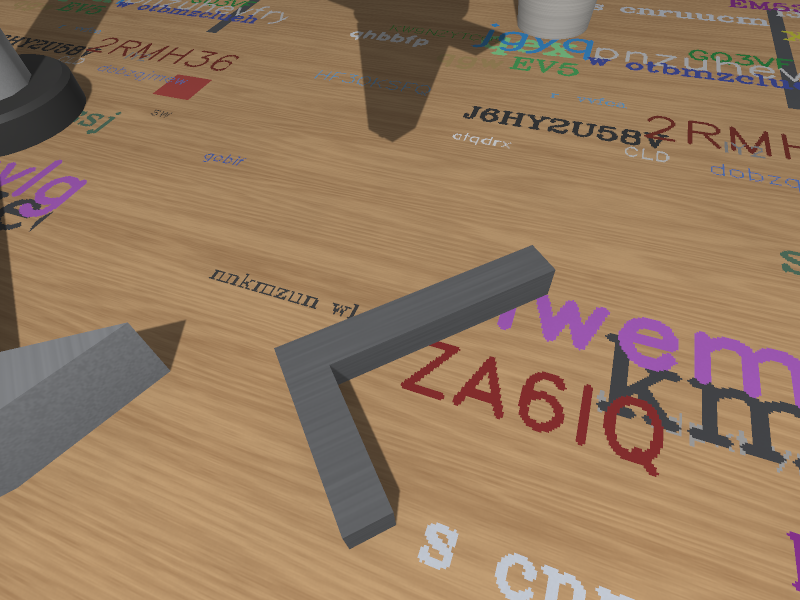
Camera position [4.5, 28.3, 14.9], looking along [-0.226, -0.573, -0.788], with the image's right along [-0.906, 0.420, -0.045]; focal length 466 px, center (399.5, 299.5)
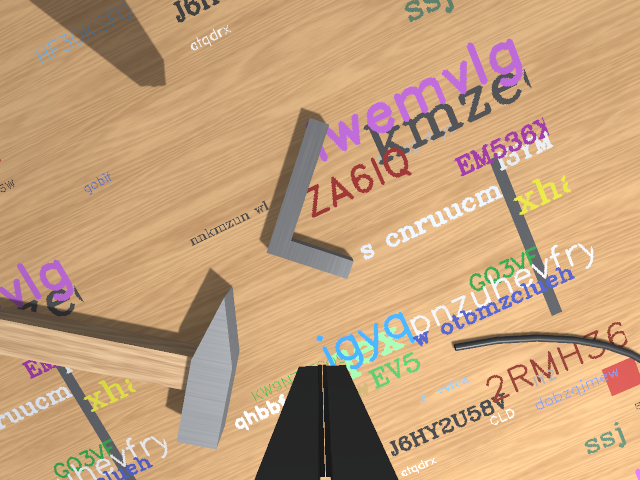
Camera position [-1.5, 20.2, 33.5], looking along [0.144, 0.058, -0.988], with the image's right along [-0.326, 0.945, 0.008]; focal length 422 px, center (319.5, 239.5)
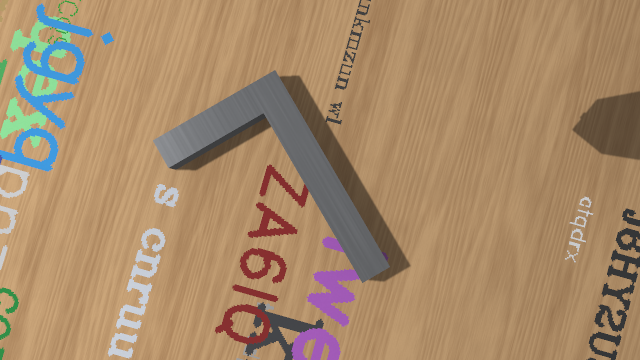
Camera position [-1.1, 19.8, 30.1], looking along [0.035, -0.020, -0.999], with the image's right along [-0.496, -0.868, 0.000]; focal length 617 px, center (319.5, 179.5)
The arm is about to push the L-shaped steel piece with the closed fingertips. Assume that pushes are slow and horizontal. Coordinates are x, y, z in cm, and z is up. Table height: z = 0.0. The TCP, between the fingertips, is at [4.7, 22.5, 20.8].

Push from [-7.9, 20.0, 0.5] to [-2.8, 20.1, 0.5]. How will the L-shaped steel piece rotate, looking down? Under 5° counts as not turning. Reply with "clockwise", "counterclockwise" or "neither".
neither
